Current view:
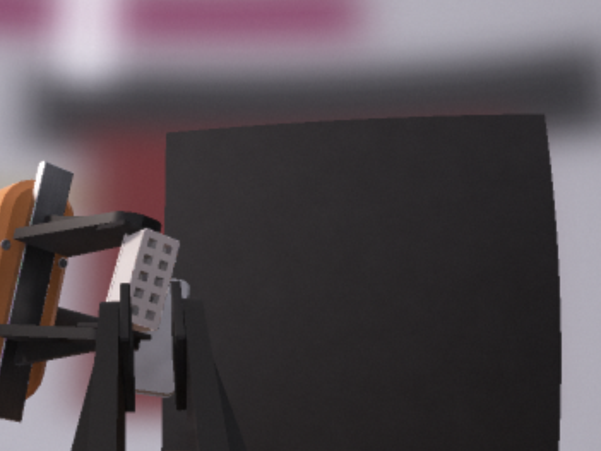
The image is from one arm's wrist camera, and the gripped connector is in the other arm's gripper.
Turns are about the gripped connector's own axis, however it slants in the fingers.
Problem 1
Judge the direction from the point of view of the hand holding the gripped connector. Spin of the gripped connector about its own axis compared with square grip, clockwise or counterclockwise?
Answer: counterclockwise
